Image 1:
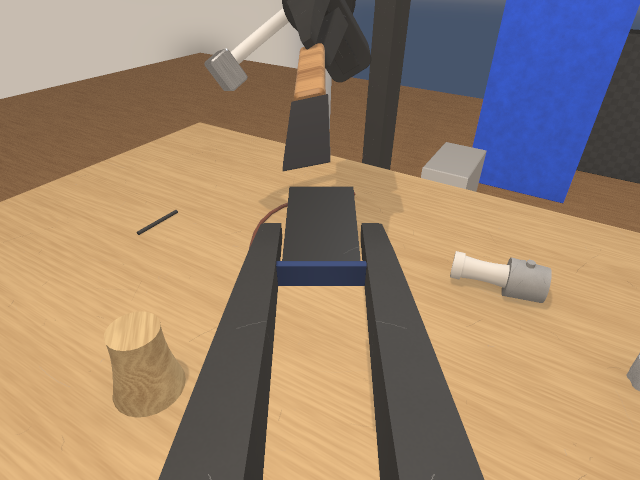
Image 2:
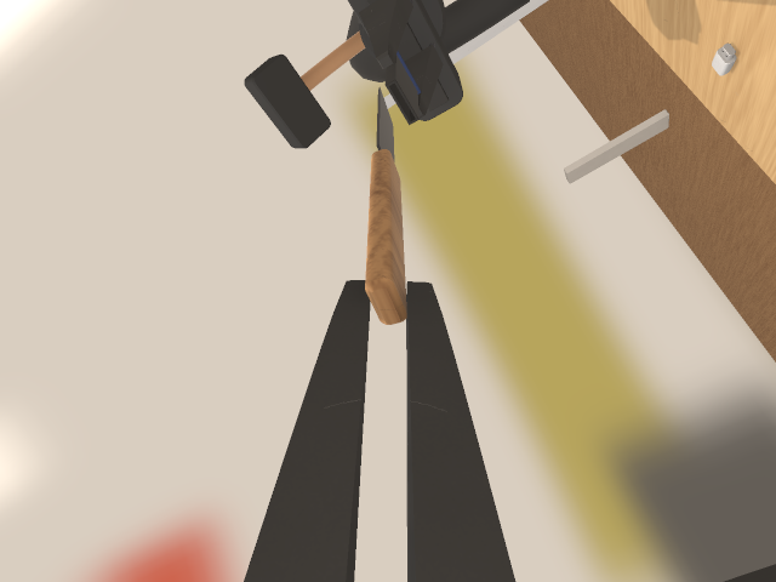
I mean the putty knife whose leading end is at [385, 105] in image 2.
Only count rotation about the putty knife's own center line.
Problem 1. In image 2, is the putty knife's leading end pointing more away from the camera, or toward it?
away

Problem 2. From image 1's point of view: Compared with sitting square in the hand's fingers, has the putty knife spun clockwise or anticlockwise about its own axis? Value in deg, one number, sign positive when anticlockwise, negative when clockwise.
-20

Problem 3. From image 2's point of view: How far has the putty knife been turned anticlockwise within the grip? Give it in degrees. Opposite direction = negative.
20

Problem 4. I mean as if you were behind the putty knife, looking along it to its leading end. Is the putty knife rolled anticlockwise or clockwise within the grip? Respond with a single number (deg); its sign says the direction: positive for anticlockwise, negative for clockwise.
20
